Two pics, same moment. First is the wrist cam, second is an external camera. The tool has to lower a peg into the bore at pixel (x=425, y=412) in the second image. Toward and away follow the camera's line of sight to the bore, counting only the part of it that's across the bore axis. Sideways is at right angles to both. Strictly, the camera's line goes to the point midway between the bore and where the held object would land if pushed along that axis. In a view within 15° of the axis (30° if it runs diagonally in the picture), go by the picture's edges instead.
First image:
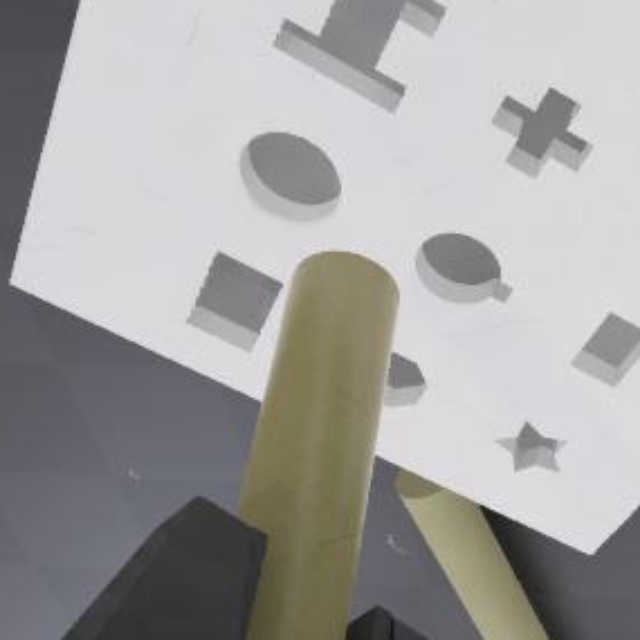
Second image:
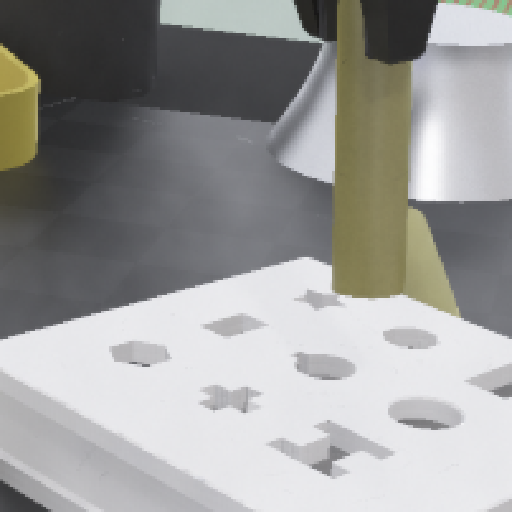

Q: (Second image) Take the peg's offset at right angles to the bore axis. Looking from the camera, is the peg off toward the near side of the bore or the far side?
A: Far side
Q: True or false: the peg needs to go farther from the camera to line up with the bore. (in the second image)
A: False
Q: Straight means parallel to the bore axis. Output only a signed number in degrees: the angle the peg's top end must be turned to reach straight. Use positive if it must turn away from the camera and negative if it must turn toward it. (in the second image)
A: -7
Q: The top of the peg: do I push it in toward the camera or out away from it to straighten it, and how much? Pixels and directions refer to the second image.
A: In toward the camera, 7 degrees
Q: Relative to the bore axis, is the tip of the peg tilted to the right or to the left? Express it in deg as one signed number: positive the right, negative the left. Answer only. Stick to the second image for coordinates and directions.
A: 4
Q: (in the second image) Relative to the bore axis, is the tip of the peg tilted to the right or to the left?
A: right
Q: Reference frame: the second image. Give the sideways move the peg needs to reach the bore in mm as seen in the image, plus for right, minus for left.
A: +11 mm
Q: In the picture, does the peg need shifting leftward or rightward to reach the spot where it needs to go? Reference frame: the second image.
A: It needs shifting rightward.
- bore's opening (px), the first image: (289, 180)
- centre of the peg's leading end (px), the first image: (345, 291)
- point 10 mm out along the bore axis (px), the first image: (265, 230)
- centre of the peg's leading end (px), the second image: (368, 289)
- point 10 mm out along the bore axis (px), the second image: (432, 355)
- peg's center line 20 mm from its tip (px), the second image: (371, 166)
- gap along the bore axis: 19 mm
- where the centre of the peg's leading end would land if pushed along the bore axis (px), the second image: (356, 398)
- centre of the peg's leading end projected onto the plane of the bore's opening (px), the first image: (385, 191)
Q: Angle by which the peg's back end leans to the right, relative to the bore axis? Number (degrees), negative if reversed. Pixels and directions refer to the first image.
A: 7
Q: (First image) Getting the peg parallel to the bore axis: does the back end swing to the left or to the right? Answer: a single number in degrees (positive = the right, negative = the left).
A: -7
